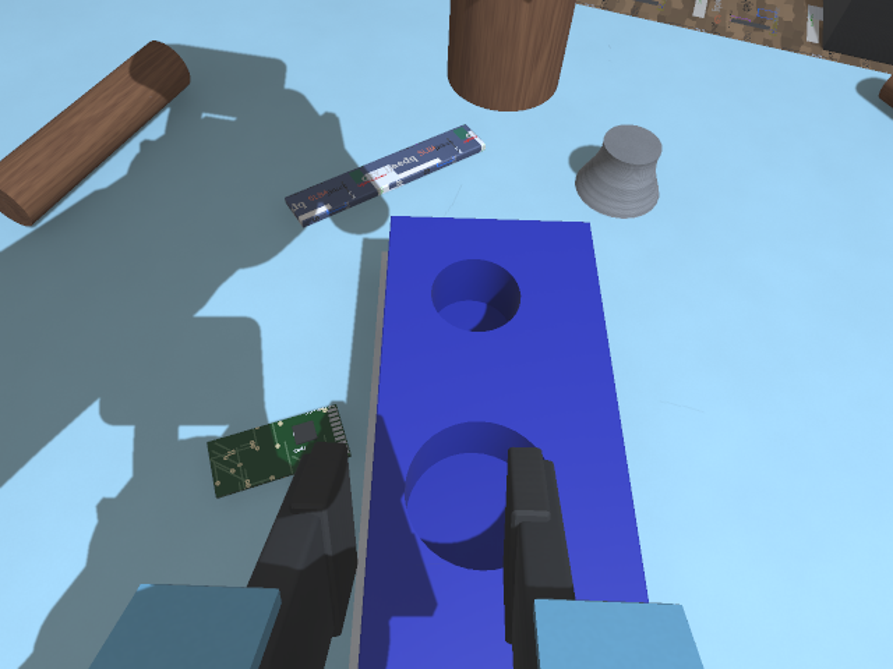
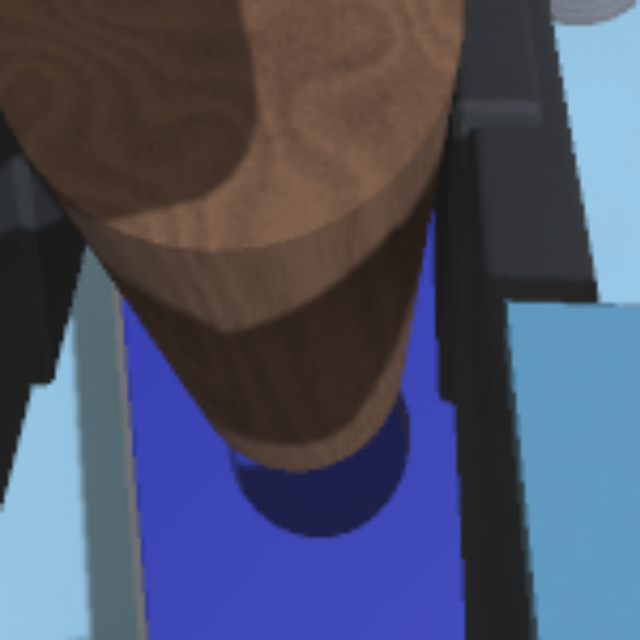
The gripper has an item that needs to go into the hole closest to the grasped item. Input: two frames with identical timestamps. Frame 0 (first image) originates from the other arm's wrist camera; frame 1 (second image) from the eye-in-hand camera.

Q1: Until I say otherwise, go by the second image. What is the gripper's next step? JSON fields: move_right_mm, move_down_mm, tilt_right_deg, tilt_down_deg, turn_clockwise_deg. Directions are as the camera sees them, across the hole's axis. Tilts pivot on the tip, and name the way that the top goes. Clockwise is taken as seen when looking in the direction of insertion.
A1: {"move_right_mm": 0.7, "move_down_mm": -0.7, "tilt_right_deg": 0, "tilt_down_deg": 0, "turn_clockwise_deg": 0}
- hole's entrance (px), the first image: (476, 294)
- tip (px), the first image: (502, 75)
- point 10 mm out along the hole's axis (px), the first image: (478, 276)
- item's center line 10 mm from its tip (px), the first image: (508, 35)
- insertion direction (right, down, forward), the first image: [-0.04, 0.53, 0.84]
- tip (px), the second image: (296, 348)
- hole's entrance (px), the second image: (318, 431)
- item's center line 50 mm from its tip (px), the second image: (277, 254)
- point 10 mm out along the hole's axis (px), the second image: (316, 423)
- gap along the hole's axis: 88 mm
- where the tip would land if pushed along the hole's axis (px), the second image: (314, 435)
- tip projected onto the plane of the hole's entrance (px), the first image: (473, 295)
